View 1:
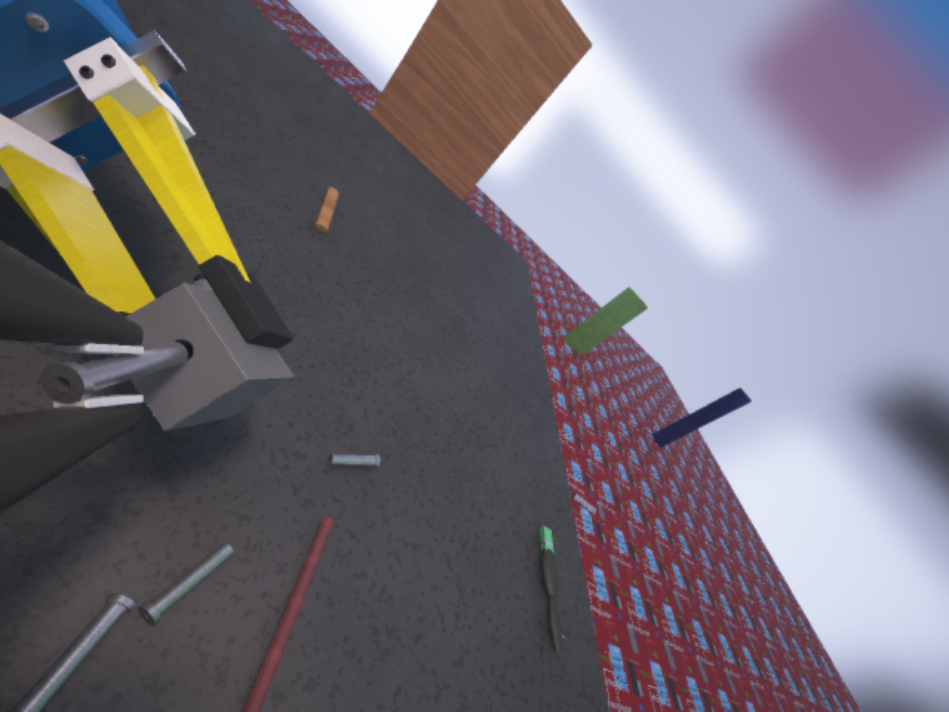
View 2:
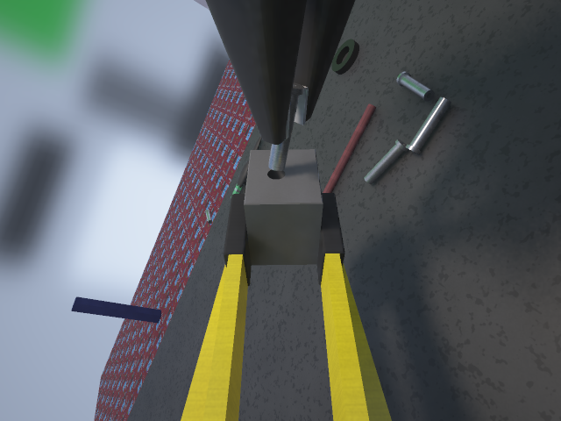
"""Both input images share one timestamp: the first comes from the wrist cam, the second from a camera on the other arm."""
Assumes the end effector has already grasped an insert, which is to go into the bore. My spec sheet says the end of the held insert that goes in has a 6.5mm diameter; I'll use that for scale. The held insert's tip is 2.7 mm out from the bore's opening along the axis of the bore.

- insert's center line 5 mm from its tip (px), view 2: [278, 155]
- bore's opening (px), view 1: [181, 350]
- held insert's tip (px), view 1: [176, 353]
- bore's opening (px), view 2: [276, 174]
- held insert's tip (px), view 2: [276, 167]
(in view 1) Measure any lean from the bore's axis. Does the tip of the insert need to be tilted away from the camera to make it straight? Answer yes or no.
yes
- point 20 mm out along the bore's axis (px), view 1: [123, 347]
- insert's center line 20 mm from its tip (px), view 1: [112, 370]
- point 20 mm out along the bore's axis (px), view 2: [275, 128]
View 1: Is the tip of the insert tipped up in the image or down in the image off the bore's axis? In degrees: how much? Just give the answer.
15° up
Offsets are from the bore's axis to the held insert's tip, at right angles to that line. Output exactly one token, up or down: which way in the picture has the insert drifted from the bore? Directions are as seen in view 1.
down
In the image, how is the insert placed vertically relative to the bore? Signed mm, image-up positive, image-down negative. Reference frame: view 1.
-0.7 mm
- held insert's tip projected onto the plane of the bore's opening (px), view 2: [276, 172]
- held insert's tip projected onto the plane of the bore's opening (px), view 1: [182, 353]
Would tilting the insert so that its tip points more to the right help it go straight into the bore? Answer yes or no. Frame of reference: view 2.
yes
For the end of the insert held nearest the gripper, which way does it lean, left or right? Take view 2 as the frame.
right
